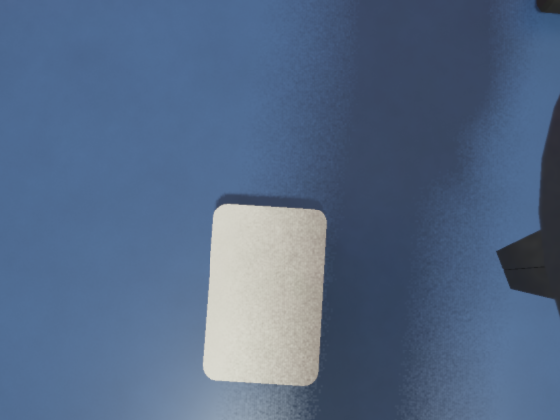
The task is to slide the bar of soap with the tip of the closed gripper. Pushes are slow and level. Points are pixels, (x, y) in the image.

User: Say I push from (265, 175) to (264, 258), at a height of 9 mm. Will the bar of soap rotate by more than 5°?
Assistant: No
